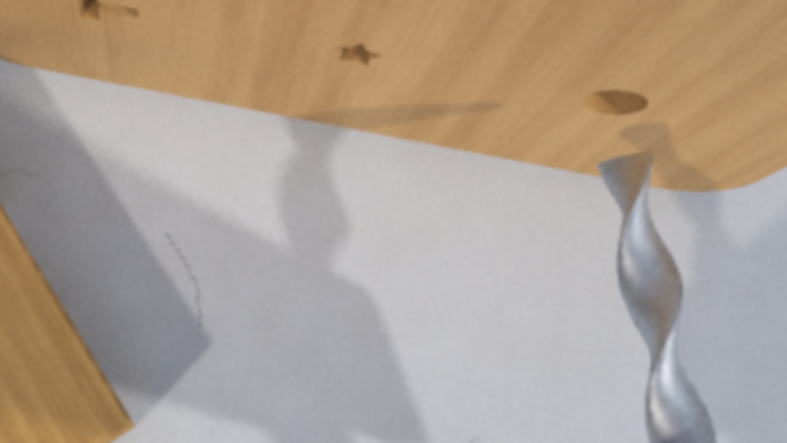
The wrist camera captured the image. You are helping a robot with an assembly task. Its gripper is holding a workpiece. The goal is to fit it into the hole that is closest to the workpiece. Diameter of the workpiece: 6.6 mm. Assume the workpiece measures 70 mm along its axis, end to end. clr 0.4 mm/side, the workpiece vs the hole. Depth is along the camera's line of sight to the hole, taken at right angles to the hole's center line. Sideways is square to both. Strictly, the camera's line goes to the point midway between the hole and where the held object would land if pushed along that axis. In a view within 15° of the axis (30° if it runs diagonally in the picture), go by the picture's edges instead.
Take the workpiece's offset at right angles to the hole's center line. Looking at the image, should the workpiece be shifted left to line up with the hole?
Yes

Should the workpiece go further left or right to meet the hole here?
left

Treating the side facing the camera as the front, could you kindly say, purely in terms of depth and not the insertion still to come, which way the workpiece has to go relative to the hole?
Toward the back

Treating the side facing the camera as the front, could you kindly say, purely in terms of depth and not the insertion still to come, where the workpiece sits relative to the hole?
In front of it

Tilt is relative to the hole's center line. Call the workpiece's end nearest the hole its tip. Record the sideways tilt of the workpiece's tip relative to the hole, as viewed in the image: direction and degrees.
Left, 12°
